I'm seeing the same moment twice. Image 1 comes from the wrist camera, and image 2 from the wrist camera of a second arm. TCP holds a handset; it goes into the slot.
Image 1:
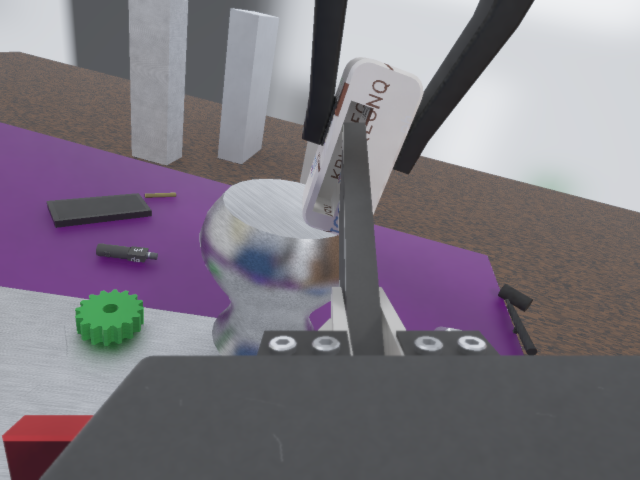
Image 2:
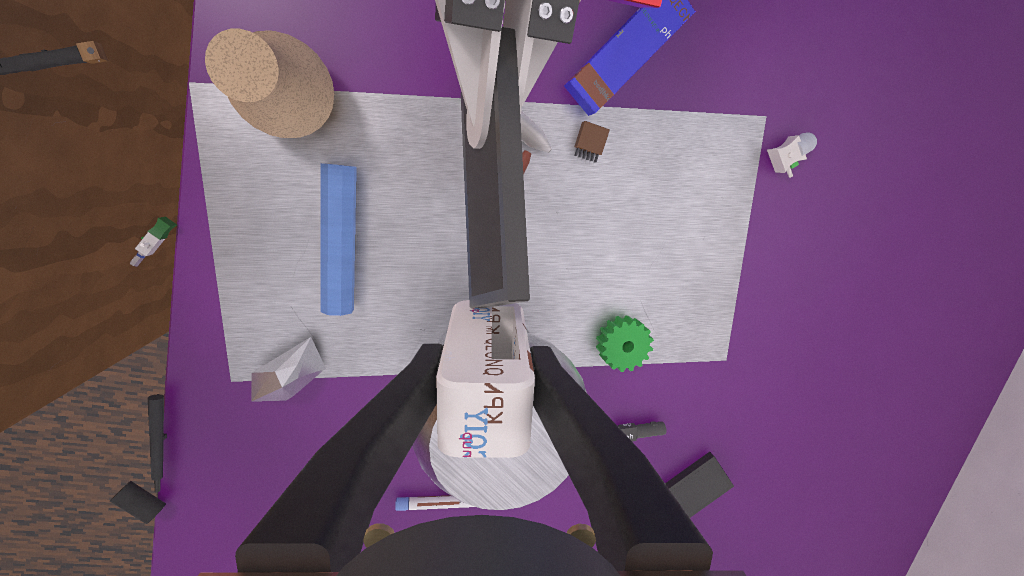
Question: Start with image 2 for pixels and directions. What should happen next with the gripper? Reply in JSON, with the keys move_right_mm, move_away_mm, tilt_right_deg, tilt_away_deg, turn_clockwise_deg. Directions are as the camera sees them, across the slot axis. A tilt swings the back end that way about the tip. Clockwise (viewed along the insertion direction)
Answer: {"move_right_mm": 3.6, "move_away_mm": -0.9, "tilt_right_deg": 5, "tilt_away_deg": -23, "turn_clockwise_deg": 19}

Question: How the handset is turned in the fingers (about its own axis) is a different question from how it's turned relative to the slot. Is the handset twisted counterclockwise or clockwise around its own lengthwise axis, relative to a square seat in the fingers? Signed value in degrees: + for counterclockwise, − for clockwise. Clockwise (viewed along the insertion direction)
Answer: 0

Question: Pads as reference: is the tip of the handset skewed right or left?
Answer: Left

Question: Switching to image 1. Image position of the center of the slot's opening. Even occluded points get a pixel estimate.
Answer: [341, 162]

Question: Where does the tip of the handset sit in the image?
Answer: [350, 173]

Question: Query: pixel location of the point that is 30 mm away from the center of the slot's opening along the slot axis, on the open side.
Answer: [347, 183]

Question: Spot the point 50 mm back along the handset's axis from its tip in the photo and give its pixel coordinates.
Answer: [353, 269]

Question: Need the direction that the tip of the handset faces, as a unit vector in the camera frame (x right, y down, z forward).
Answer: [0.03, -0.75, 0.66]

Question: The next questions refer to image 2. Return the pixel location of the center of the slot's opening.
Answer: [504, 329]

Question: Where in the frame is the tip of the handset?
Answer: [496, 305]

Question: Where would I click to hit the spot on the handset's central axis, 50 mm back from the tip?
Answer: [490, 182]

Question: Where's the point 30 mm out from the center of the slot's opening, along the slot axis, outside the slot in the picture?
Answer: [507, 257]

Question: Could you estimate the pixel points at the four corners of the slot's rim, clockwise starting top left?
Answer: [491, 306], [513, 306], [520, 359], [491, 359]

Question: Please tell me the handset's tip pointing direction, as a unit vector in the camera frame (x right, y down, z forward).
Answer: [0.05, 1.00, -0.08]

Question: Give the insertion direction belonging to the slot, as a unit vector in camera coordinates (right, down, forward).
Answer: [-0.04, 0.95, 0.32]

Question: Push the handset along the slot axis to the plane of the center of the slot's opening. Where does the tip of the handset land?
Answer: [495, 328]

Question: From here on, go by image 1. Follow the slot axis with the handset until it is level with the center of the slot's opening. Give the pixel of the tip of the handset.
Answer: [348, 167]

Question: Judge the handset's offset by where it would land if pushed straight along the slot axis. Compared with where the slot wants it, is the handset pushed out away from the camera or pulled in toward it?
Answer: Pushed out

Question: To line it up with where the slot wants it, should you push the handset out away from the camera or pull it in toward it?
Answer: Pull in
